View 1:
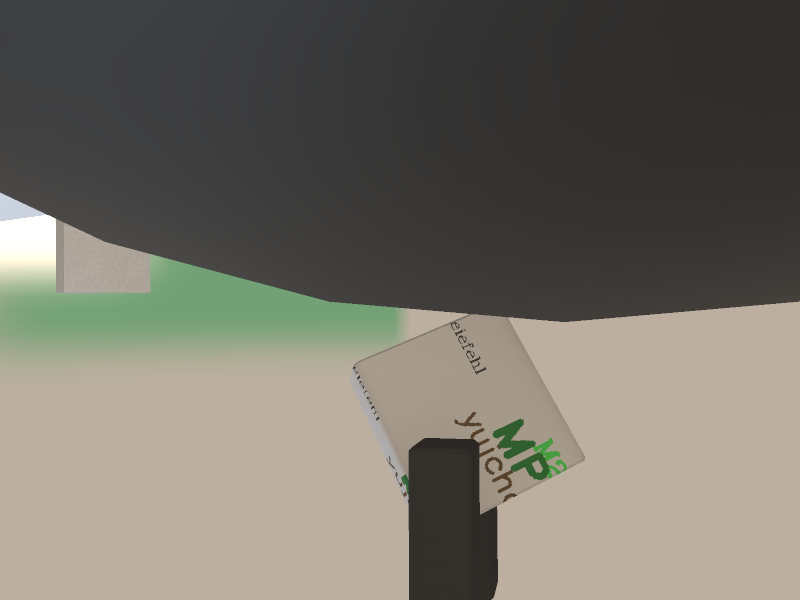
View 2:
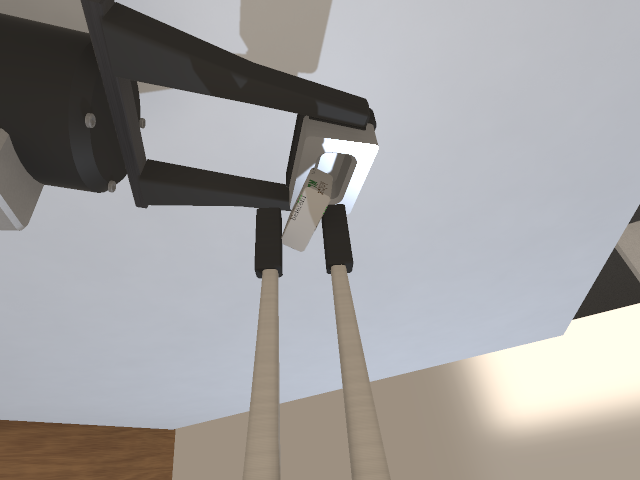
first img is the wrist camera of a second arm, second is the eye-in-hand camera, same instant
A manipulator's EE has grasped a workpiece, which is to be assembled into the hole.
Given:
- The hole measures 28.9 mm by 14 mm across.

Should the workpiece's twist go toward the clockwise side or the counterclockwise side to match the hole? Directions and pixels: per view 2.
counterclockwise

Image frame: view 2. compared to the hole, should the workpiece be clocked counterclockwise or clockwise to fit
counterclockwise

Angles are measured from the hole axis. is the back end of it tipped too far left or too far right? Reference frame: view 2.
left

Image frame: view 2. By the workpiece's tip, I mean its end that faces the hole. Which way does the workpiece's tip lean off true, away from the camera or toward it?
Away

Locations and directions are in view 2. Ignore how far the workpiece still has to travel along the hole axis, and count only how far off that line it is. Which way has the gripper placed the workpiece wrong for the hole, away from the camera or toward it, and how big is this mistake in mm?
Toward the camera, 3 mm.

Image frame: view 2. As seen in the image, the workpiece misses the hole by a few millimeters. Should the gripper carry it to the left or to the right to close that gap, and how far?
To the right, 9 mm

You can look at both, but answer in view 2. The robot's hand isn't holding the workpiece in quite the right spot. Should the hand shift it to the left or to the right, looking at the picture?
It should shift it to the right.

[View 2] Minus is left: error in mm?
-9 mm

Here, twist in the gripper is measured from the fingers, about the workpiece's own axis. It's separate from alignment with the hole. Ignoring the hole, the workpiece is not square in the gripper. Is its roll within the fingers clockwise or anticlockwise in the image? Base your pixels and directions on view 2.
Clockwise

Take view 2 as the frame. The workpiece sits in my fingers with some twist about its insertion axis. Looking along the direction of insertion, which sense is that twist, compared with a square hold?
Clockwise
